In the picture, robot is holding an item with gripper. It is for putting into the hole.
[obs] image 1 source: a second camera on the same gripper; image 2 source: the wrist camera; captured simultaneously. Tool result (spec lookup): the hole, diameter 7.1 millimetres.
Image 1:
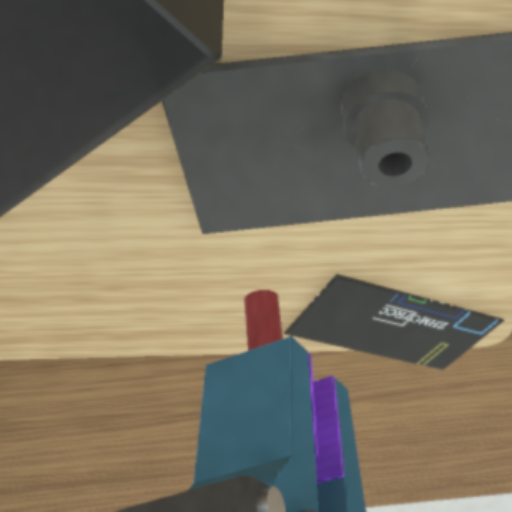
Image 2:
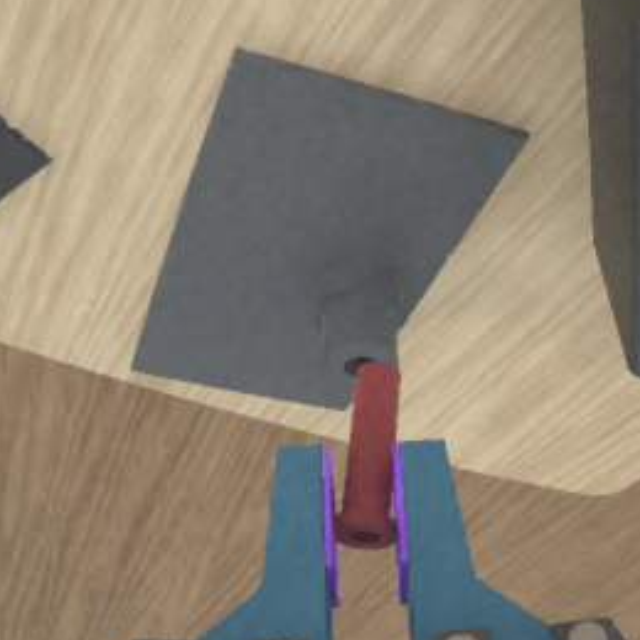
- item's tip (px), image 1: (261, 298)
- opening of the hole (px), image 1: (395, 164)
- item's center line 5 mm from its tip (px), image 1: (263, 321)
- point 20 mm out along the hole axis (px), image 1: (411, 239)
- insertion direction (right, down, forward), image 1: [-0.07, -0.70, 0.71]
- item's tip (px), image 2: (379, 374)
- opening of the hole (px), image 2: (361, 367)
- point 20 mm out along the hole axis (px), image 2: (366, 456)
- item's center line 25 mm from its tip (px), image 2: (364, 522)
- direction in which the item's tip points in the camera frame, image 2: [0.06, -0.70, 0.71]
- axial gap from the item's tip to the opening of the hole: 0.023 m
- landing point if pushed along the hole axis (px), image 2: (371, 261)
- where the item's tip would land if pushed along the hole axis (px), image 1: (259, 209)
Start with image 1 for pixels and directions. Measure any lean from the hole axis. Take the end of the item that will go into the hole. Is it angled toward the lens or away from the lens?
Toward the lens
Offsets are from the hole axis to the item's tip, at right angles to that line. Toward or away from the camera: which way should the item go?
Toward the camera
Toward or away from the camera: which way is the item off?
Away from the camera
